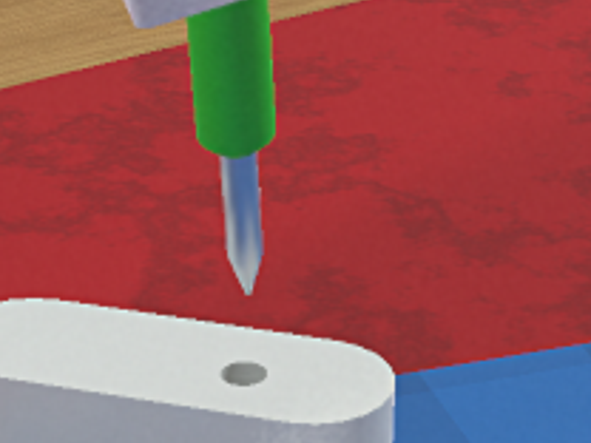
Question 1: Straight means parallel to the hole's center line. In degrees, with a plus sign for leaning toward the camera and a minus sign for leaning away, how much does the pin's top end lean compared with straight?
+15°

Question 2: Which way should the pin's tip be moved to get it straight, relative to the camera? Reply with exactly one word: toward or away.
toward

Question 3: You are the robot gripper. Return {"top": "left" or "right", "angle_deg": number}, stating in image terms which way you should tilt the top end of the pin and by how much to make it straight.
{"top": "right", "angle_deg": 4}

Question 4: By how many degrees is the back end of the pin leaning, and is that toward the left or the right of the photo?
4°, toward the left.

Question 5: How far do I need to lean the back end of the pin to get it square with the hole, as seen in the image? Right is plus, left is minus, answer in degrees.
4°
